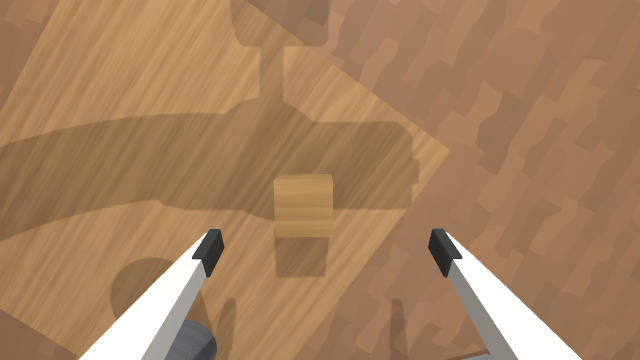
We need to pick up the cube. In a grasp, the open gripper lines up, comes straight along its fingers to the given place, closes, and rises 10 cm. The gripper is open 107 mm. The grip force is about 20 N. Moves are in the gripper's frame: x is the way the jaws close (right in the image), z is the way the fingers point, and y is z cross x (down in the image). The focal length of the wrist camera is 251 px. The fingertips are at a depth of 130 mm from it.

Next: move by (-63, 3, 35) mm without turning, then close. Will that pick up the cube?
No
